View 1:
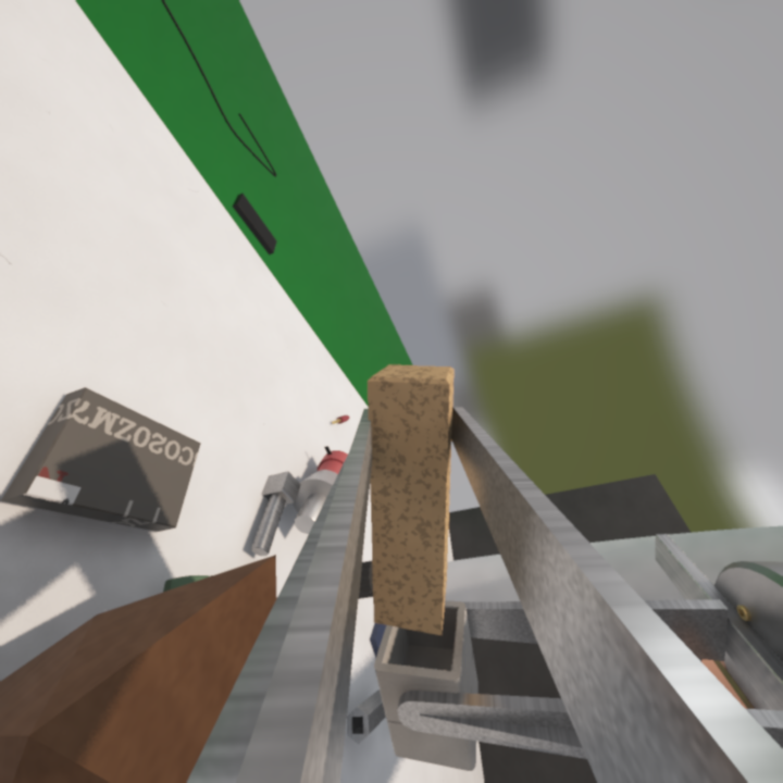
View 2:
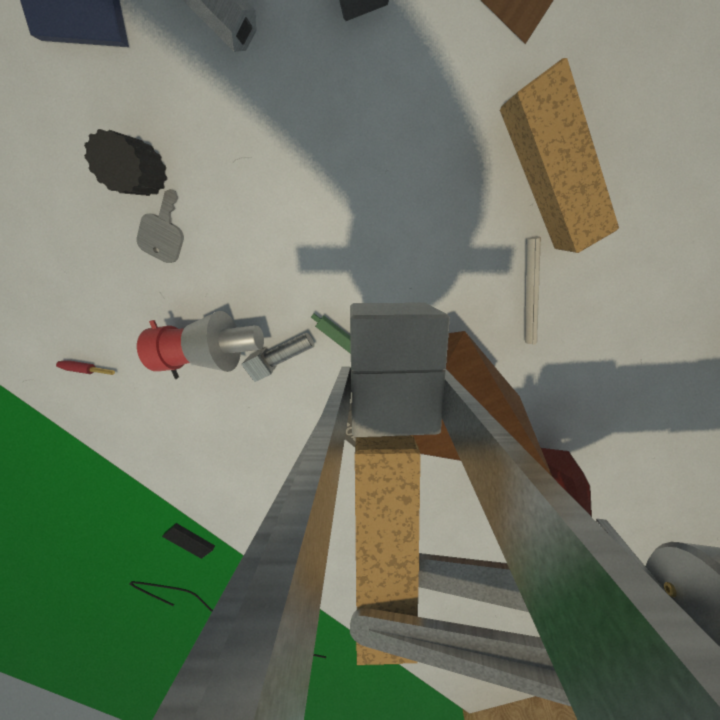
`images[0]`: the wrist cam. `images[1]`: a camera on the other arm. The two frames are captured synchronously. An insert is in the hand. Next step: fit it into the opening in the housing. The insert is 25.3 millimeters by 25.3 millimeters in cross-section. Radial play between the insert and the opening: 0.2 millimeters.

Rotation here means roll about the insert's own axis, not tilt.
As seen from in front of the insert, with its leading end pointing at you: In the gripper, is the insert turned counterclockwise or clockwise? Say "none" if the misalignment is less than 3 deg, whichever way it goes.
Counterclockwise
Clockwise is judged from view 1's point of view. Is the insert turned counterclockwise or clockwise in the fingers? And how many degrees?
13.8 deg clockwise
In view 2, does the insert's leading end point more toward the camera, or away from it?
Toward
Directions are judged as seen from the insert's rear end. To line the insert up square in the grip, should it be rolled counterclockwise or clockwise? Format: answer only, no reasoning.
Counterclockwise
